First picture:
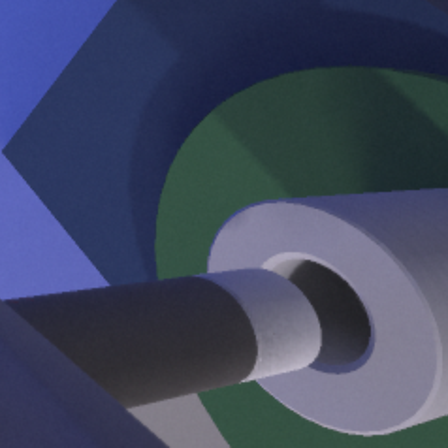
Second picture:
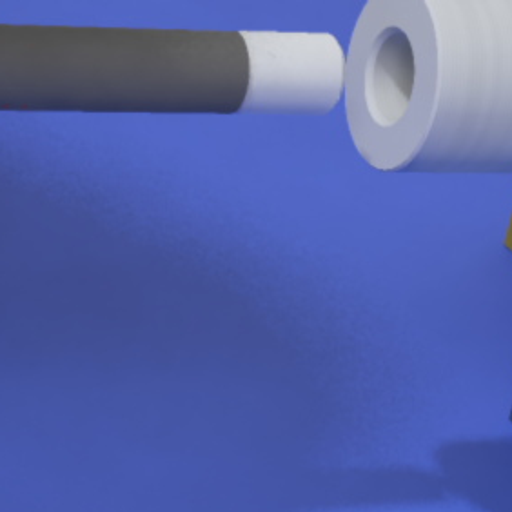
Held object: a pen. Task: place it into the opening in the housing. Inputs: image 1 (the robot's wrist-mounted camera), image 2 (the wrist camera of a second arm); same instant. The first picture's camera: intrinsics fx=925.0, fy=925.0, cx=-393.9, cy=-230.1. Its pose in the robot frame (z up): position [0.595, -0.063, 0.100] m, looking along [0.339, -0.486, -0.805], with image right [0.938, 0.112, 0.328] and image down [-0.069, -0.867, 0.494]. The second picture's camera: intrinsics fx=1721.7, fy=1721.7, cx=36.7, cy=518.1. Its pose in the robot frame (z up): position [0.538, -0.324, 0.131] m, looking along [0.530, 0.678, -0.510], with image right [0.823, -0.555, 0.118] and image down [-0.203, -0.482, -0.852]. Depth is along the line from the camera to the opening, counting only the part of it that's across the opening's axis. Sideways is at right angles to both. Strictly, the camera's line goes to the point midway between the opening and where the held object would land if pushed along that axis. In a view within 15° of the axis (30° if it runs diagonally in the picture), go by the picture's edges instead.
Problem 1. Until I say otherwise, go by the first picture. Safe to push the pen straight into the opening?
Yes. It's lined up and straight, so slide it straight in.
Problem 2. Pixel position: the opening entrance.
[311, 311]
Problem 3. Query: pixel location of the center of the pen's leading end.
[275, 316]
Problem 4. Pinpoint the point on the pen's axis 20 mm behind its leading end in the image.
[175, 334]
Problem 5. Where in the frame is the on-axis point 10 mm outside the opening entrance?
[268, 319]
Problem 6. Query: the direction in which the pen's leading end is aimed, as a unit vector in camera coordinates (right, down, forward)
[0.87, 0.18, 0.46]
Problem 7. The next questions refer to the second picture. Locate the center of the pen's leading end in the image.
[330, 74]
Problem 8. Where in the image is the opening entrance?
[388, 76]
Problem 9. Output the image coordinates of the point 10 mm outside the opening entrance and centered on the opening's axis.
[321, 75]
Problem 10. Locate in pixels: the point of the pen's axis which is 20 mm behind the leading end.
[190, 71]
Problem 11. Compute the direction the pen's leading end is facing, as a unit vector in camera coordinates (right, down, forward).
[0.95, -0.06, 0.32]
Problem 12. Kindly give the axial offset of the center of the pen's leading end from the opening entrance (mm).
8.7
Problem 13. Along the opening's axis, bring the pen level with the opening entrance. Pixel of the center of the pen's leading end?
[388, 76]
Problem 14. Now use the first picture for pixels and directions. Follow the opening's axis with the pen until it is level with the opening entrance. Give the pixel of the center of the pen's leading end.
[312, 310]
